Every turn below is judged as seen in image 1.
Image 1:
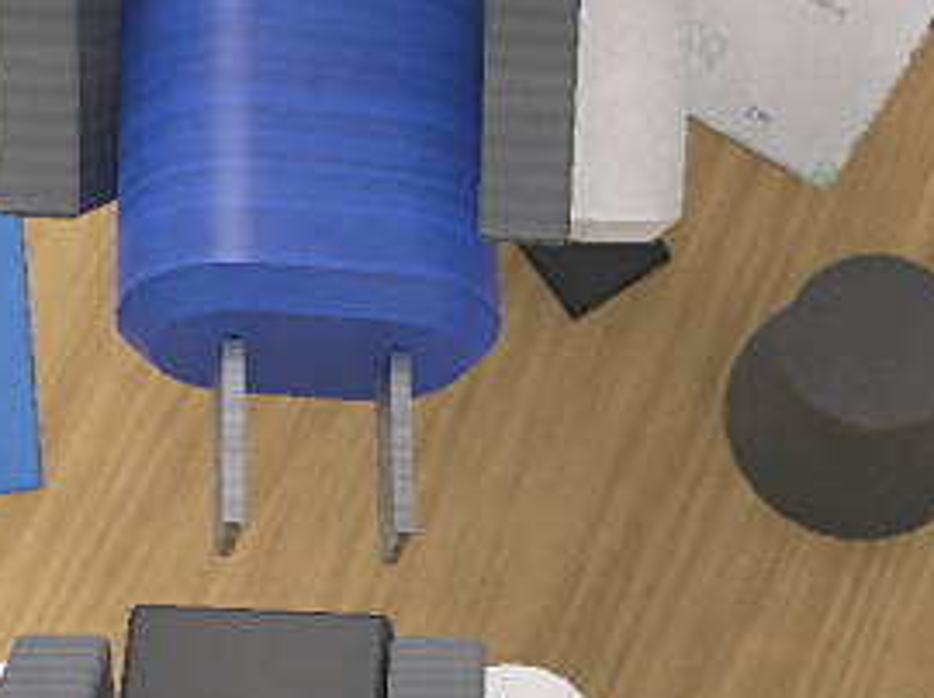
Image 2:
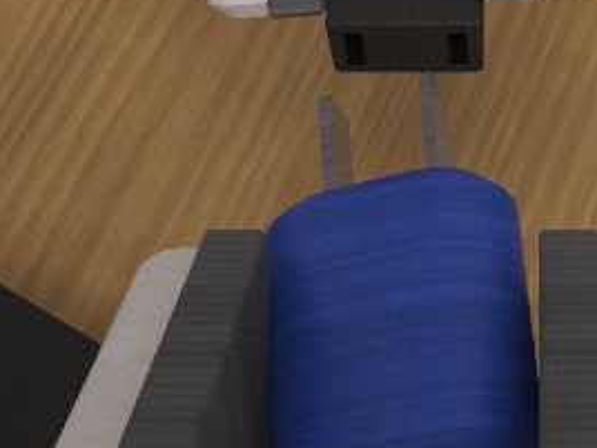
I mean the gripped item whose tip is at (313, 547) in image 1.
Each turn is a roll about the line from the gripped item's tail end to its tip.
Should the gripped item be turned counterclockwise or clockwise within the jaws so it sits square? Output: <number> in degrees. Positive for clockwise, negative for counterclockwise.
-16
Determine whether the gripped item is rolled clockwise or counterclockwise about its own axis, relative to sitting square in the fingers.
clockwise
